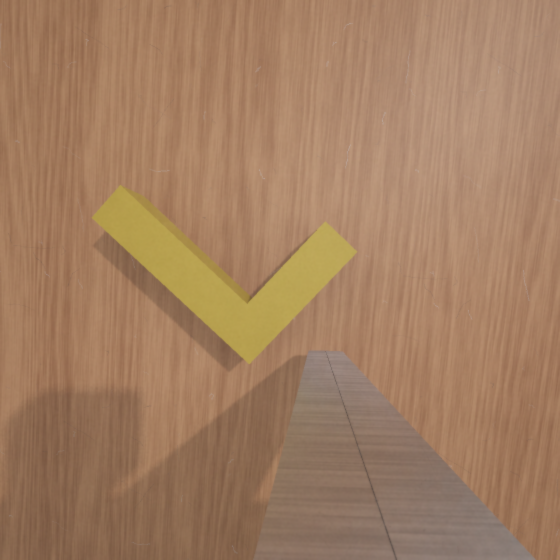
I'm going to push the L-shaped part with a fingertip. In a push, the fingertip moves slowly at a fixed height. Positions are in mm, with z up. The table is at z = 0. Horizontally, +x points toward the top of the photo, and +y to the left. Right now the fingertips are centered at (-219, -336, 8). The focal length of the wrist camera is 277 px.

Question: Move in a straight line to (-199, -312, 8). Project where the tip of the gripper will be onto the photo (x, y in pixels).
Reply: (267, 306)

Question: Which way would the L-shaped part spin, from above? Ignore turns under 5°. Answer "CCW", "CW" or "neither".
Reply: neither

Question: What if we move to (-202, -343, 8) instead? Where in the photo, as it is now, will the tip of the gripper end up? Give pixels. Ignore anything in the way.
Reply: (343, 314)

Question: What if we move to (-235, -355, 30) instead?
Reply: (391, 422)
